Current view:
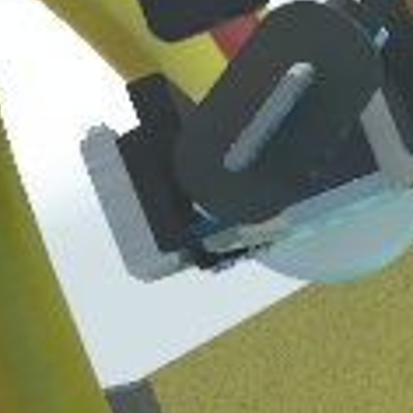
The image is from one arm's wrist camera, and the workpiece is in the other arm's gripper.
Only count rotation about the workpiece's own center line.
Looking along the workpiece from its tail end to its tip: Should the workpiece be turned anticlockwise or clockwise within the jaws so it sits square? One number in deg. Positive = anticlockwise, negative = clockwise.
+31

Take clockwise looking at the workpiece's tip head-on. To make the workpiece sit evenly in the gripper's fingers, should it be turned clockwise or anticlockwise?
clockwise

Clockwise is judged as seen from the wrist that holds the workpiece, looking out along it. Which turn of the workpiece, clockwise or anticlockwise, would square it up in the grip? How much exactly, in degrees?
anticlockwise, 31°
